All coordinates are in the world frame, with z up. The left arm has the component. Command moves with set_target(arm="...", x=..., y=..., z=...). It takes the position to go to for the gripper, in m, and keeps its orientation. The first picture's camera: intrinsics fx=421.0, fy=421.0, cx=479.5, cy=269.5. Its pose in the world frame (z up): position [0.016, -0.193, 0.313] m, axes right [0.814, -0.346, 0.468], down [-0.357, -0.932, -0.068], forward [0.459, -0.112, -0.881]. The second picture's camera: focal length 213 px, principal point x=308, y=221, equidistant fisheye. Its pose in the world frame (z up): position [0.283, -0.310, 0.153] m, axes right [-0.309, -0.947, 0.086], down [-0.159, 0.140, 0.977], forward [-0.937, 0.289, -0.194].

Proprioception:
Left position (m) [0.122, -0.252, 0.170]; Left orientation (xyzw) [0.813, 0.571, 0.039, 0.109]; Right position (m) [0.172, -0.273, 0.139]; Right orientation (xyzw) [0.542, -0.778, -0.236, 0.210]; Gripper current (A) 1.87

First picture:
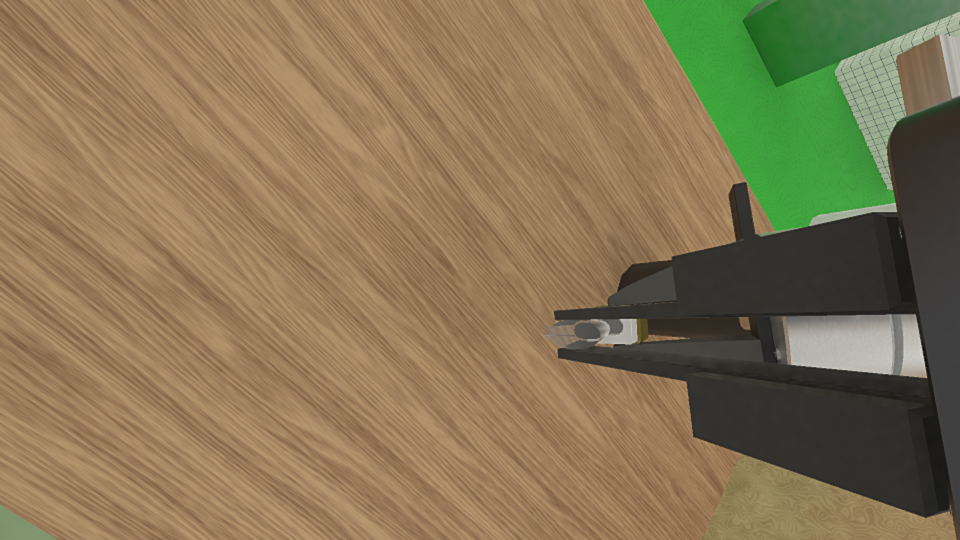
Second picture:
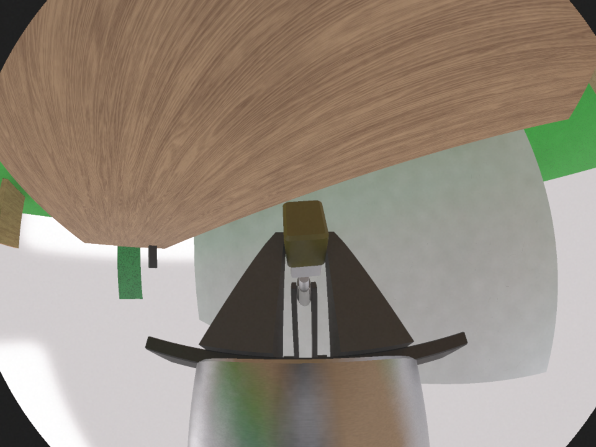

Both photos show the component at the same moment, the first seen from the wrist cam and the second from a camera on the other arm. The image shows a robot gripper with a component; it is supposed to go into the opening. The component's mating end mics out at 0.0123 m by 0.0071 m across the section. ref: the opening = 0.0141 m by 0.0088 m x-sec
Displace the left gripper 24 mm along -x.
set_target(arm="left", x=0.098, y=-0.252, z=0.170)
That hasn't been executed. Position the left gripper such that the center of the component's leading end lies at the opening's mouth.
set_target(arm="left", x=0.138, y=-0.259, z=0.160)
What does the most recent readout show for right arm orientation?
[0.542, -0.778, -0.236, 0.210]
